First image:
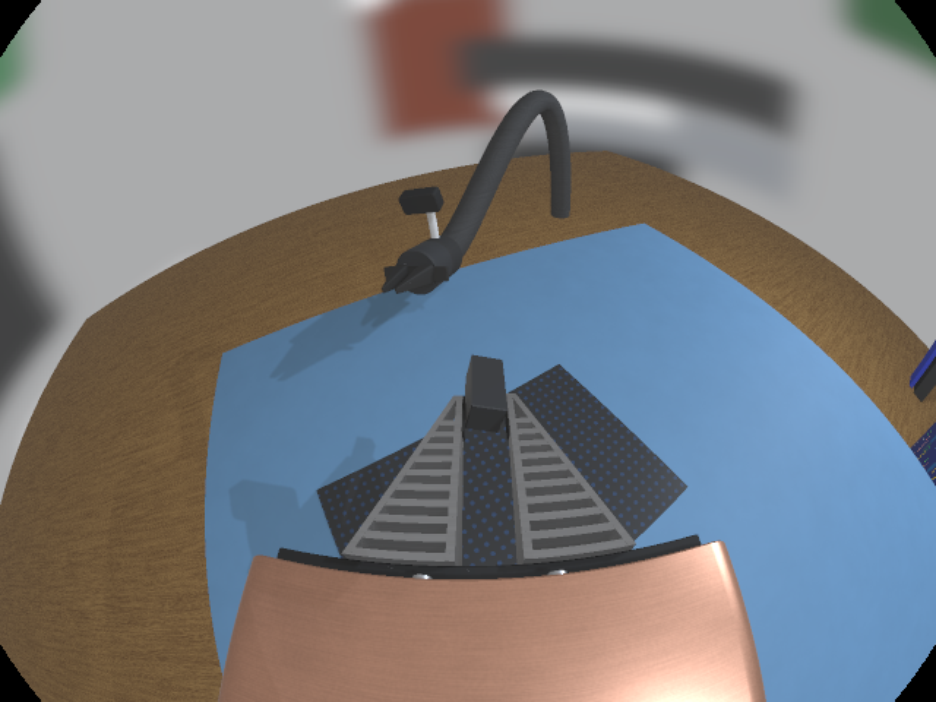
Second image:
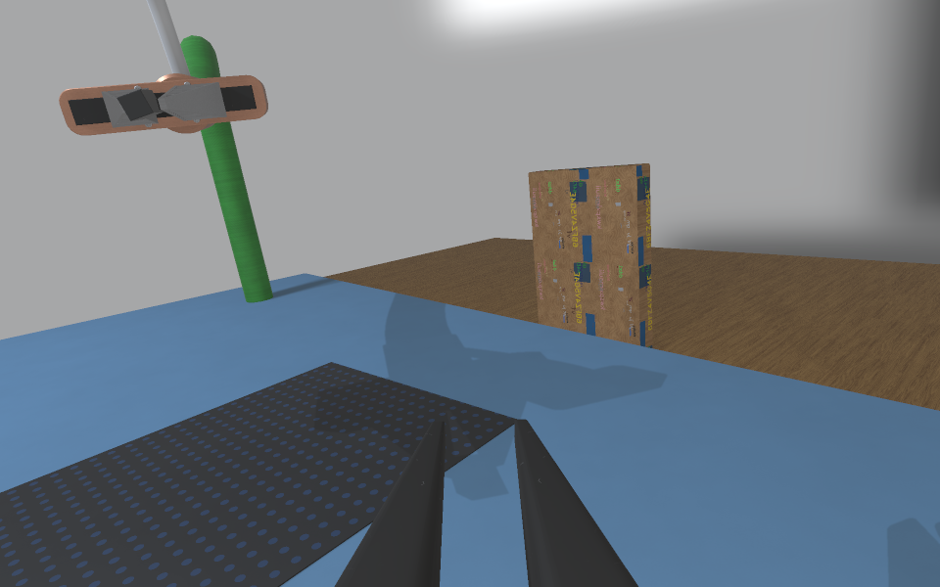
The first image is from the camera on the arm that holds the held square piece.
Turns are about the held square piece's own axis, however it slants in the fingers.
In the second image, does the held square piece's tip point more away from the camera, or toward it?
Toward

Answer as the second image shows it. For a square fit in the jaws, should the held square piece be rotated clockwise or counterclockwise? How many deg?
Clockwise, 15°
